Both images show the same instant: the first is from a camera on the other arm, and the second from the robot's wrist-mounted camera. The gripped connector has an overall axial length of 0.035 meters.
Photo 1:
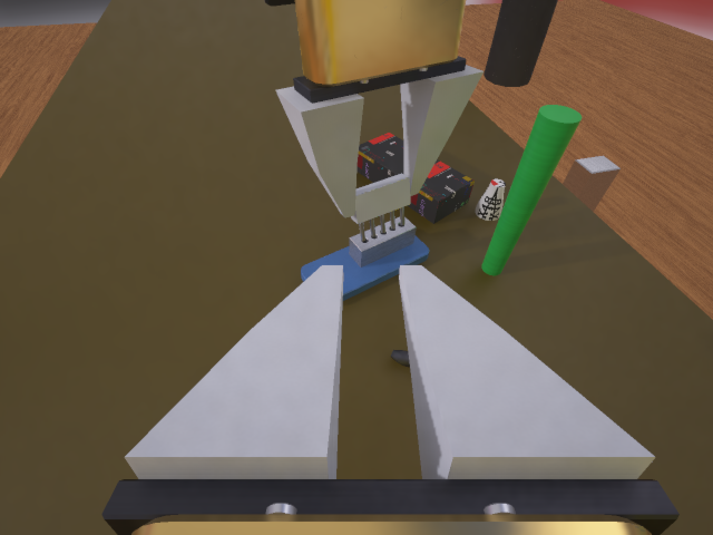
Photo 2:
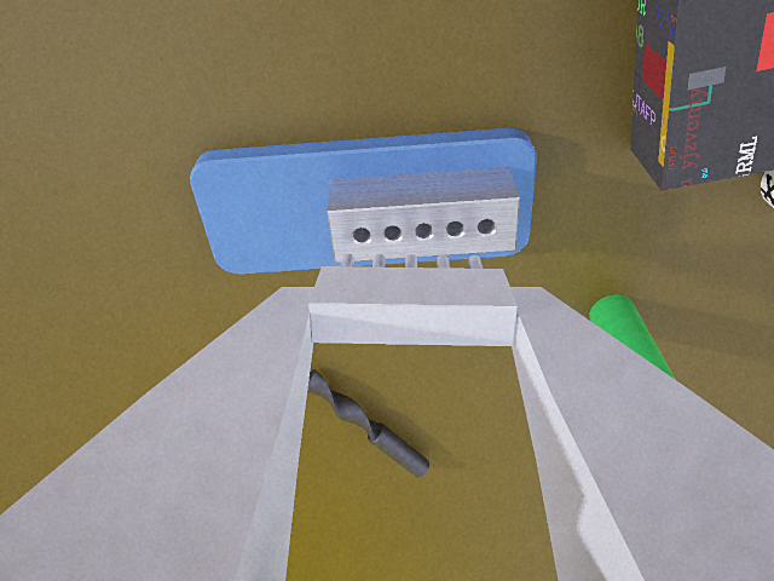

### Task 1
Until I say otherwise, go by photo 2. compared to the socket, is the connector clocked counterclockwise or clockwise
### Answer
clockwise
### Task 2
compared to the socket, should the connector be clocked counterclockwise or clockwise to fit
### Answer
counterclockwise
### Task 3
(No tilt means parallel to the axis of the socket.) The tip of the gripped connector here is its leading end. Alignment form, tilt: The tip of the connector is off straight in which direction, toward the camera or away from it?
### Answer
The tip is off straight by 15° away from the camera.
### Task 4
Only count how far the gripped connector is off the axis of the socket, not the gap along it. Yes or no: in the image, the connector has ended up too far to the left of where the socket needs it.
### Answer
Yes
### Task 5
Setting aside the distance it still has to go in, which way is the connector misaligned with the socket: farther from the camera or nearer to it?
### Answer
Farther
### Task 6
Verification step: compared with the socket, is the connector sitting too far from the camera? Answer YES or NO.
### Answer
YES
